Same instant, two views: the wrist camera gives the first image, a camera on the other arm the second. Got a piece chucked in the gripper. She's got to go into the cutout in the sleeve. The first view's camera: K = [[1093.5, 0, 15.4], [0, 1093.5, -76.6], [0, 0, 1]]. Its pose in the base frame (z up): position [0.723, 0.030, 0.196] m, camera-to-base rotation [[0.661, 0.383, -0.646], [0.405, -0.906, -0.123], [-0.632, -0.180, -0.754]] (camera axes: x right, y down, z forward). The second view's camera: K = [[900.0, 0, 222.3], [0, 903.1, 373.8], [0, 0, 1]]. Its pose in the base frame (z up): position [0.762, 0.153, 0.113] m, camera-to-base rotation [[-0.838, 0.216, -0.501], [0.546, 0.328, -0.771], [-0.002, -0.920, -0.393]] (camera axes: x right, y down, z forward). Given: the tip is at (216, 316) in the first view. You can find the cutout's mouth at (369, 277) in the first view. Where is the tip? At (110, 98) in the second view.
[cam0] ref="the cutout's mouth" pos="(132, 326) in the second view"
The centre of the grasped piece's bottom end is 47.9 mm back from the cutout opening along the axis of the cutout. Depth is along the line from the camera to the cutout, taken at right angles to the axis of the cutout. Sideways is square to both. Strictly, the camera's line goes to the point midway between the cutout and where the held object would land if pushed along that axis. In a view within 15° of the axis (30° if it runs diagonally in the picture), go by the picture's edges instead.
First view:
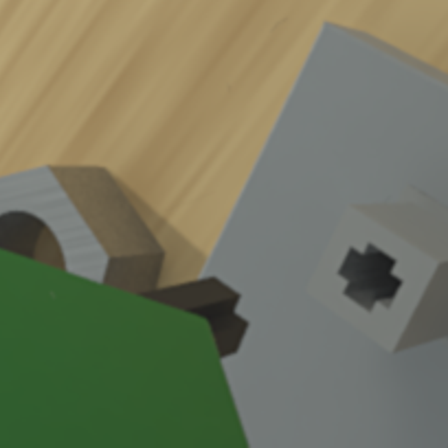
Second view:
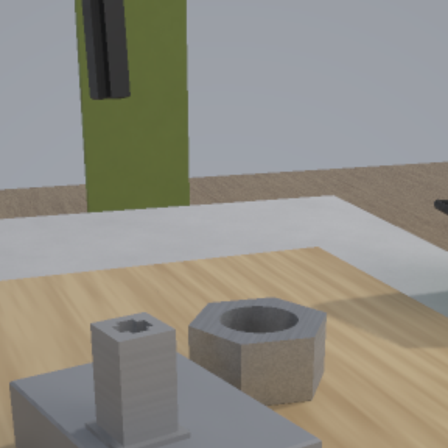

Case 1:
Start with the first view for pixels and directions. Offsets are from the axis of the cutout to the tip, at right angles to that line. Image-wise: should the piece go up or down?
Up

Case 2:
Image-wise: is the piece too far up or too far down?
Too far down

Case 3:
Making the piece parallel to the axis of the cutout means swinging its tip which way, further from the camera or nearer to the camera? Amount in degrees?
further, 2.3°

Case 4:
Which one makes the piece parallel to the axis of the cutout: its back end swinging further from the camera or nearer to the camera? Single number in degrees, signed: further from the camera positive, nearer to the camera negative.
-2.3

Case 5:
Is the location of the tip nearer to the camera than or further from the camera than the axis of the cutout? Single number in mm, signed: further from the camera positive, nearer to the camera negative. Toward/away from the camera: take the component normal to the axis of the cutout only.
-3

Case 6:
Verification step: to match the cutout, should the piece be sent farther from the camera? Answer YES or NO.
YES

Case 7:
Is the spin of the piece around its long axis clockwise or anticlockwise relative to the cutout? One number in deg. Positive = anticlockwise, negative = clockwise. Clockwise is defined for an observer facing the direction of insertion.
2.1
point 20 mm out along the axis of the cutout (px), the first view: (305, 287)
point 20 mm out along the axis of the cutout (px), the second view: (128, 236)
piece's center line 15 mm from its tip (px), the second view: (103, 15)
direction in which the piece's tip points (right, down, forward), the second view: [0.04, 0.94, 0.34]
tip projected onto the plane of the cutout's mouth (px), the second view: (121, 330)
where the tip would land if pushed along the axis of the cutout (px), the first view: (394, 283)
